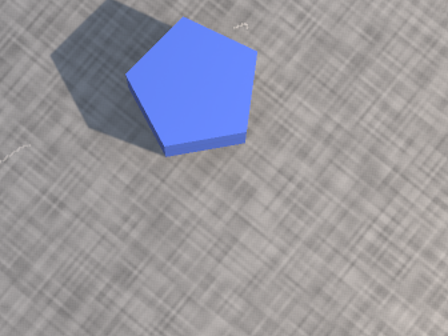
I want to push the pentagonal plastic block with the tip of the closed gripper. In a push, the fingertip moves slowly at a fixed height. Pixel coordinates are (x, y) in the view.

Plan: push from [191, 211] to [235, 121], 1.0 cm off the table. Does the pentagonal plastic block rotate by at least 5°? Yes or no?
Yes
